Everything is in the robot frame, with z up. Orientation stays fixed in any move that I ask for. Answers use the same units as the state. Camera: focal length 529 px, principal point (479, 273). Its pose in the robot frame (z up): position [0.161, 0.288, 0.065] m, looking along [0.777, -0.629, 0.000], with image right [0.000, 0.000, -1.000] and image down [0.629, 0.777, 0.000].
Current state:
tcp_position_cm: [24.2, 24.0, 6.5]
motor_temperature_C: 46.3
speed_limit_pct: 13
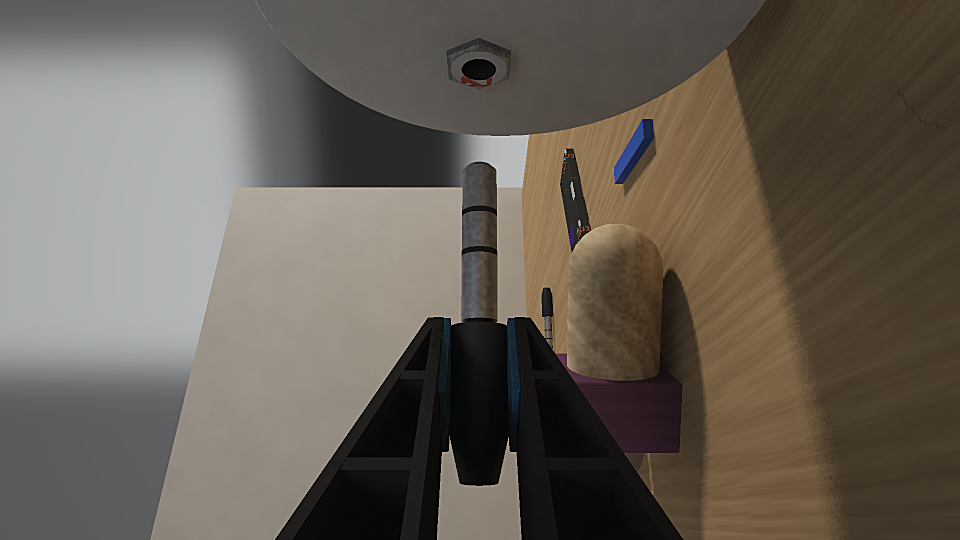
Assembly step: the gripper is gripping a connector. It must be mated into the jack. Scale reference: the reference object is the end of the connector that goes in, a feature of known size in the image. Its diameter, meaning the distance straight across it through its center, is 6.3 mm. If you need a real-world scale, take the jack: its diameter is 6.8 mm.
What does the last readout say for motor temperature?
46.3 C
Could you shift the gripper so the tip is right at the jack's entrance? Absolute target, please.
[23.3, 22.1, 6.5]
